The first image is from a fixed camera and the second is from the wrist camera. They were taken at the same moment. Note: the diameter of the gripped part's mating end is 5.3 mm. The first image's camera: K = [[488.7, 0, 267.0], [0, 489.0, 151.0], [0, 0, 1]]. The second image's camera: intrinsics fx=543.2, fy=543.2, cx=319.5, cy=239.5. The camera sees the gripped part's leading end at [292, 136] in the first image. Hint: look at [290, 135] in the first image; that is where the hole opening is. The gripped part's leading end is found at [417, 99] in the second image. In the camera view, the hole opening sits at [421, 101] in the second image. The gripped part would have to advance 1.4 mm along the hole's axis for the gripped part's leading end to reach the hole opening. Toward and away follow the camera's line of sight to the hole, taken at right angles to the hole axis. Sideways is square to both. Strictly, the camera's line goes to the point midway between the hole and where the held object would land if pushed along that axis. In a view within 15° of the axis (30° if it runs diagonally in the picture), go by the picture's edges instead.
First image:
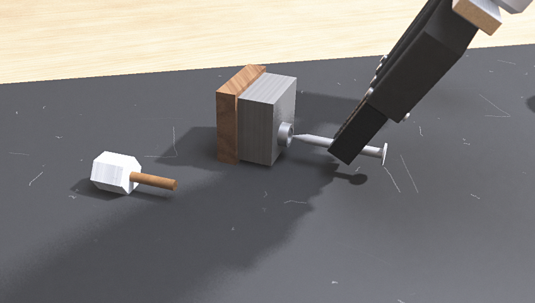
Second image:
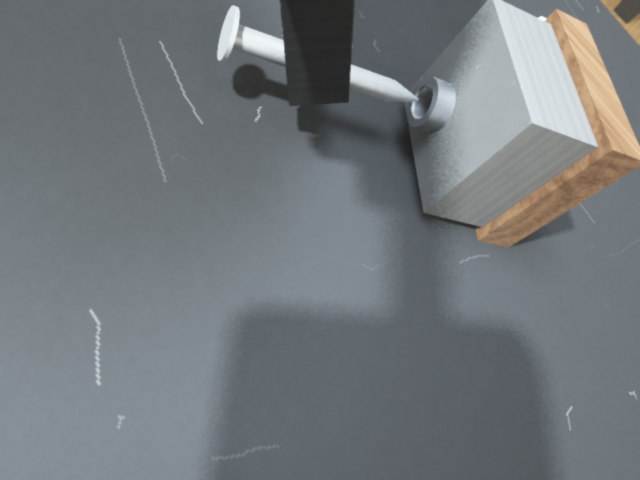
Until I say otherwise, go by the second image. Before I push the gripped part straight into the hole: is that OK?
Yes. It's lined up and straight, so push it straight in.
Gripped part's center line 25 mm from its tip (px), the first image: [336, 144]
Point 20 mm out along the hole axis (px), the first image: [325, 142]
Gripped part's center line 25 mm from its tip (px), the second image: [331, 69]
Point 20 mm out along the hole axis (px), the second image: [354, 78]
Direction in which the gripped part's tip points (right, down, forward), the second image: [0.89, 0.17, 0.42]
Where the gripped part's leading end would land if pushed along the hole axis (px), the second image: [421, 101]
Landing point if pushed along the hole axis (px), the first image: [290, 135]
